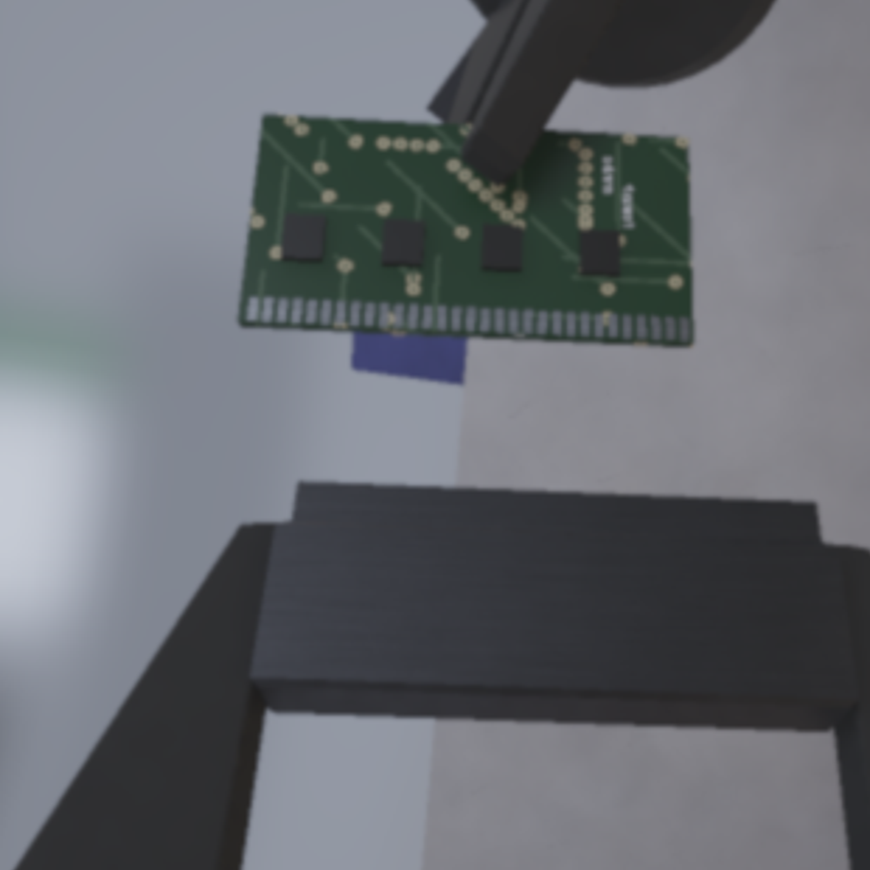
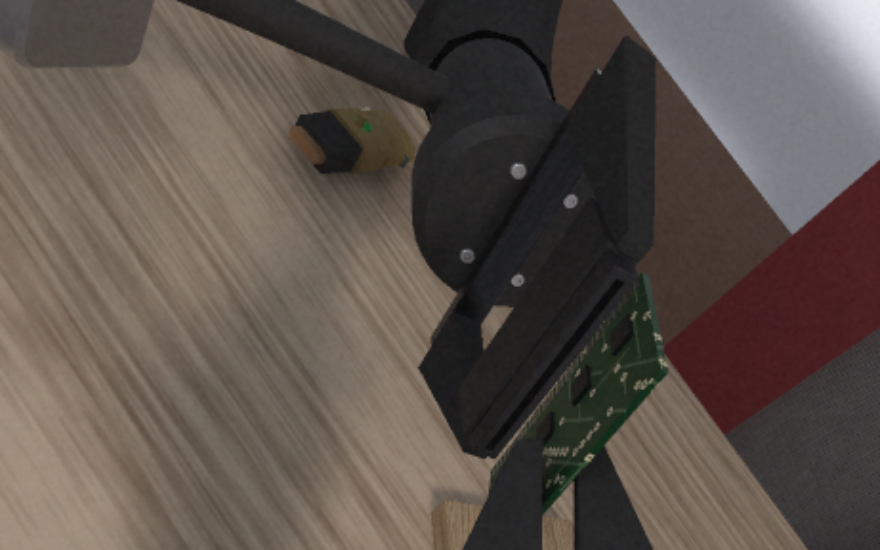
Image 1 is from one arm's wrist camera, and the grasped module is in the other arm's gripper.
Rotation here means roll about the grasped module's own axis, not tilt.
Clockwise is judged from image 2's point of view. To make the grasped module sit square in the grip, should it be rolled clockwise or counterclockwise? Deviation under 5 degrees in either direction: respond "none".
counterclockwise
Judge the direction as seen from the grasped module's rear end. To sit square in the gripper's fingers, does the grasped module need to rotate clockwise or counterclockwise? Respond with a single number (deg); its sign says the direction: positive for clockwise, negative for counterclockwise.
-29.2
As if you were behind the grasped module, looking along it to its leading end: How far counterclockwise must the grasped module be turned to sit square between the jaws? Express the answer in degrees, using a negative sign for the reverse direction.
29.2
